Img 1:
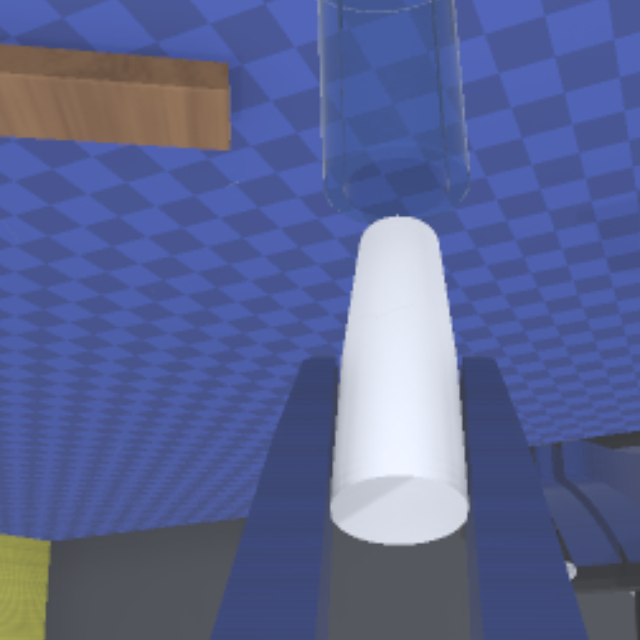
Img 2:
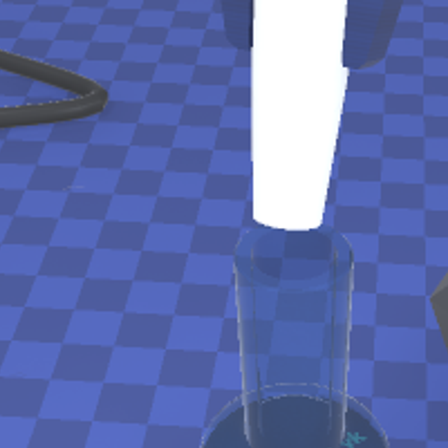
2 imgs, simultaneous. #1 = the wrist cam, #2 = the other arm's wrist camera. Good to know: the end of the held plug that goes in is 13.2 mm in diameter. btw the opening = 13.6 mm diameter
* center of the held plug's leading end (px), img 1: [399, 247]
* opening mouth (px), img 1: [397, 189]
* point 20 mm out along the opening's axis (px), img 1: [405, 334]
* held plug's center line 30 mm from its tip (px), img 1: [399, 440]
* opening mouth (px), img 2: [293, 252]
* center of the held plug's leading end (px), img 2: [287, 219]
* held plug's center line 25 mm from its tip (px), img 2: [303, 30]
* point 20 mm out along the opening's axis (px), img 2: [293, 131]
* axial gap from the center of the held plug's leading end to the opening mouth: 7.2 mm
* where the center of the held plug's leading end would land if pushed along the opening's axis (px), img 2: [287, 259]
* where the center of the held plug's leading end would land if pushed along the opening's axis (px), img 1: [396, 198]

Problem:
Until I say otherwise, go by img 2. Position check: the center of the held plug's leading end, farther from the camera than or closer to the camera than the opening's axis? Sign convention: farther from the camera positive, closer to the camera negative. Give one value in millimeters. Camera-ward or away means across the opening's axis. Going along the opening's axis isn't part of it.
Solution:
-1.7

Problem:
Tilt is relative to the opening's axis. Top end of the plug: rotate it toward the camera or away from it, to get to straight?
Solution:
Toward

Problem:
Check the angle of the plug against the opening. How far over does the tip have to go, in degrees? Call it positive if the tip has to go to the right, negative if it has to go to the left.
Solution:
+6°

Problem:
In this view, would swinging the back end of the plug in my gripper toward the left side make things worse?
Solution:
No

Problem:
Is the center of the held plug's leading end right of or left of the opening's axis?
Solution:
left

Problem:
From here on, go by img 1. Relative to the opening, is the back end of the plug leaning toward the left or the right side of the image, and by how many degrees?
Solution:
Toward the left side, 2 degrees

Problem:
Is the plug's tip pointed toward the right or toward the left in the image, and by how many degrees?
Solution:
Toward the right, 2°
